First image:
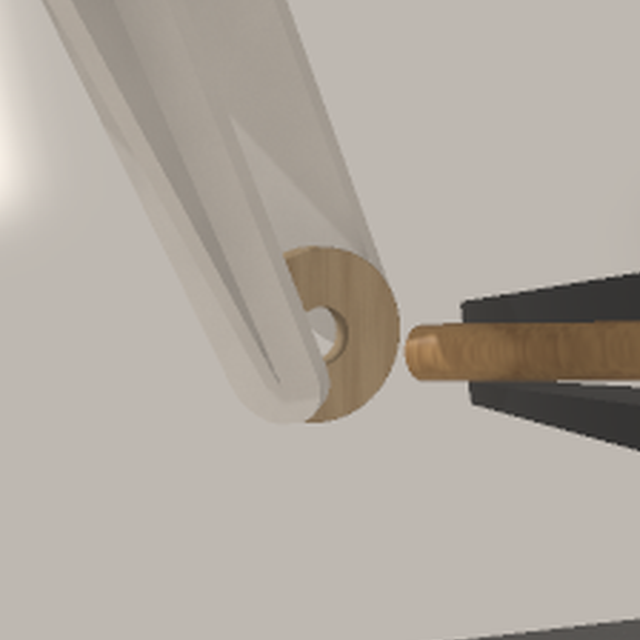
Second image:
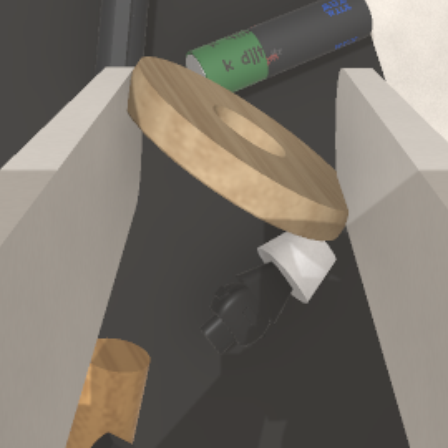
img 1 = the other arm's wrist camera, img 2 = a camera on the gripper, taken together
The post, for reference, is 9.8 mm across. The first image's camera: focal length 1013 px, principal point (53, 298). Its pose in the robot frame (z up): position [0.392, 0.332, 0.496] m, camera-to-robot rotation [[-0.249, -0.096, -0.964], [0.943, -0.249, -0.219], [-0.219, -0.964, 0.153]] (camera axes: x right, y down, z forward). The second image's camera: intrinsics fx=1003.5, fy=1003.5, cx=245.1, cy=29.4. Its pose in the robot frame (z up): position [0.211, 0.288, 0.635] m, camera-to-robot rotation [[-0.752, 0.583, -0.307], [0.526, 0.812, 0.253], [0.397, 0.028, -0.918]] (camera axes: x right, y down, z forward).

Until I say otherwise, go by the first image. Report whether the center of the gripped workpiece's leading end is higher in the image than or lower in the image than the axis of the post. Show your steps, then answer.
Leading end at (322, 336), post at (423, 353)
Gap along the axis ≈ 30.7 mm
Pushed straight on, it lands at (454, 329)
Its miss has a component of 22.6 px up in the image
Scale that way ≈ 5.76 px/mm
Offset = 22.6 / 5.76 = 3.9 mm
So: higher
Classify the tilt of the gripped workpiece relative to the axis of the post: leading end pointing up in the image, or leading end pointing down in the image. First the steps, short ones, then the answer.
Leading end at (322, 336)
10 mm back along its center line: (298, 329)
If it were straight, that would be at (285, 338)
The difference has a component of 8.1 px up in the image
At about 4.75 px/mm, that's 8.1 / 4.75 = 1.7 mm
Its back end leans asin(1.7 / 10) = 10° that way, so its leading end points down in the image
So: down
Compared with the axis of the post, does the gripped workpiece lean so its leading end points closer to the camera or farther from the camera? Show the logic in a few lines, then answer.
Leading end at (322, 336)
10 mm back along its center line: (298, 329)
If it were straight, that would be at (285, 338)
The difference has a component of 10.9 px farther from the camera
At about 3.38 px/mm, that's 10.9 / 3.38 = 3.2 mm
Its back end leans asin(3.2 / 10) = 19° that way, so its leading end points closer to the camera
So: closer
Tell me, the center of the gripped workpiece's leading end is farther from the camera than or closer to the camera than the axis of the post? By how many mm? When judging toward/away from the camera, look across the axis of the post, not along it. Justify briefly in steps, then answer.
The first image: leading end at (322, 336), post at (423, 353)
The second image: leading end at (229, 160), post at (116, 354)
Let g be the gap along the axis, d the offset away from the first image's camera, and s the offset downward in the first image
s ≈ -3.9 mm
In the first image it looks 19.0 mm out along the axis: 0.8 g - 0.61 d - 0.01 s = 19.0
In the second image it looks 9.8 mm across the axis (right is positive): 0.9 d - 0.43 s = 9.8
Solving: g = 30.6 mm, d = 9.0 mm
So: farther, 9.0 mm
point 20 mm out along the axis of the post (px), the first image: (333, 355)
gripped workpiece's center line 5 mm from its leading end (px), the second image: (249, 130)
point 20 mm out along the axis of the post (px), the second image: (143, 220)
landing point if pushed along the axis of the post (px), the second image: (184, 366)
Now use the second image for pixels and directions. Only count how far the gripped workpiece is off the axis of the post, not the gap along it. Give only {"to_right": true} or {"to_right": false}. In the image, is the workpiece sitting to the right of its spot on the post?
{"to_right": true}
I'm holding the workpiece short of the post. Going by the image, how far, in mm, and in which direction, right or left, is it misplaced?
9.8 mm, right
